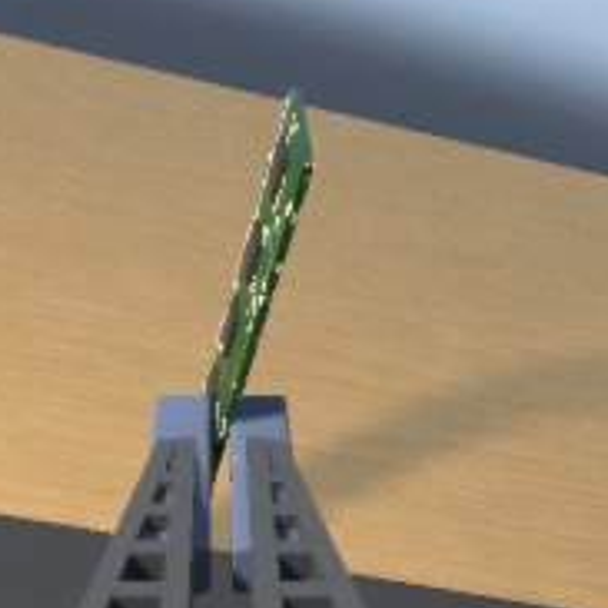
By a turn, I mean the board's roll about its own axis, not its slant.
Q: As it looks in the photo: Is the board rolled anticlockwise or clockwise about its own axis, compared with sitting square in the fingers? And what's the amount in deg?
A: 14 degrees clockwise
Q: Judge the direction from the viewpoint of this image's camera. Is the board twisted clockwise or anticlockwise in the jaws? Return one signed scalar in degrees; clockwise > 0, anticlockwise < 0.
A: +14
